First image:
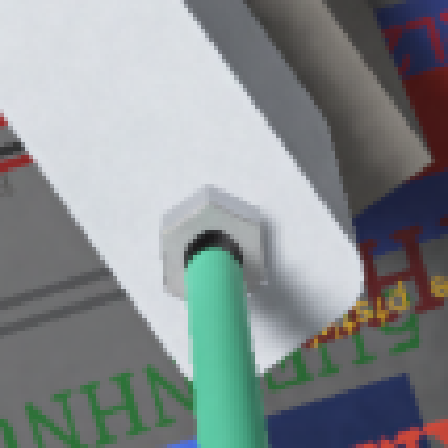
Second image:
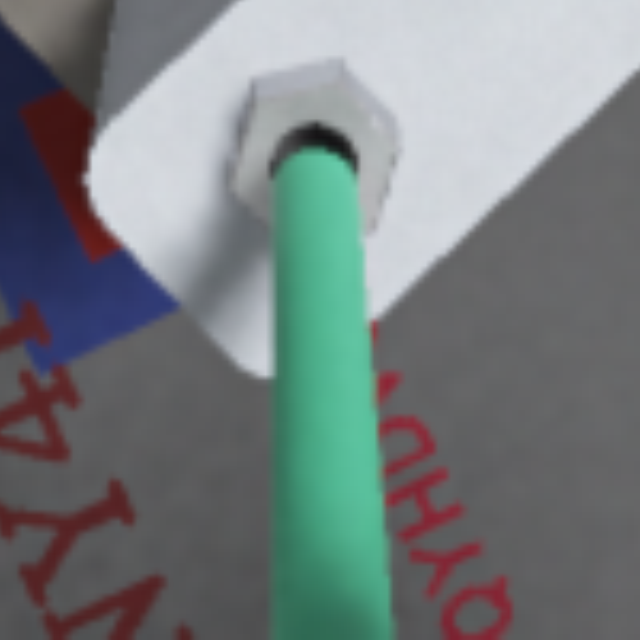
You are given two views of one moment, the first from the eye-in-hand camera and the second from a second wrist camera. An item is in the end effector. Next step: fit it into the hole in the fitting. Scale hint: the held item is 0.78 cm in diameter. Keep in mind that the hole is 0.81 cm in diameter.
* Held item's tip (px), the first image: (213, 278)
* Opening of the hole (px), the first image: (213, 259)
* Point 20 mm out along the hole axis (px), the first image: (216, 334)
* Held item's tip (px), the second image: (314, 193)
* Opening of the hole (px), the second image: (314, 168)
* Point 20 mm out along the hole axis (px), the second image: (319, 276)
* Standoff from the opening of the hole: 0.51 cm
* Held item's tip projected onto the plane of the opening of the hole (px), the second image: (313, 168)
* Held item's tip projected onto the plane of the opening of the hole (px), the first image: (213, 260)

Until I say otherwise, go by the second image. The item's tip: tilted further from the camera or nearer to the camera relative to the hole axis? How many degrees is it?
Nearer, 2°

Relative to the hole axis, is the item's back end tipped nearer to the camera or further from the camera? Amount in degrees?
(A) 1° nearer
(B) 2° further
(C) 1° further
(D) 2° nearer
B
